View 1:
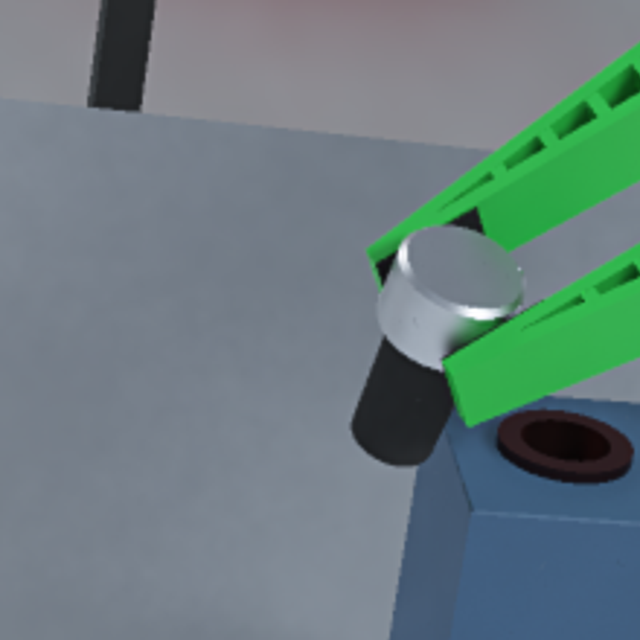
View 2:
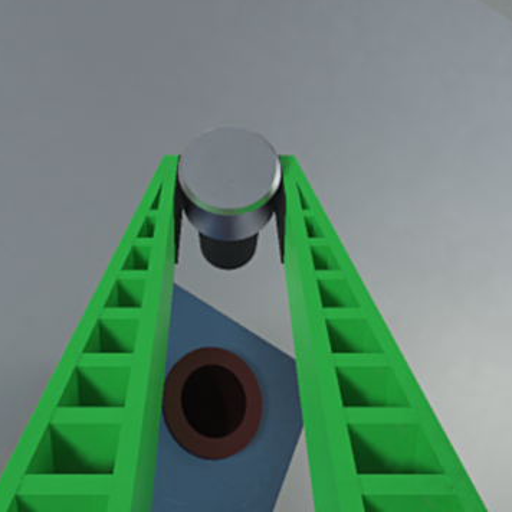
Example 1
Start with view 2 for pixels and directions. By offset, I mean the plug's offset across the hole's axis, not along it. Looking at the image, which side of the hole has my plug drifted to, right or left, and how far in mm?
Right, 2 mm
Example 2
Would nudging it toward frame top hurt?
Yes
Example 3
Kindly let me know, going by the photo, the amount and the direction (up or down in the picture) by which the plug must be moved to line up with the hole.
Down, 37 mm
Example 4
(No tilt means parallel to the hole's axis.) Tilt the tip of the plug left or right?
Left
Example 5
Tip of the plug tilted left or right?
Right
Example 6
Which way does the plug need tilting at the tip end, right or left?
Left
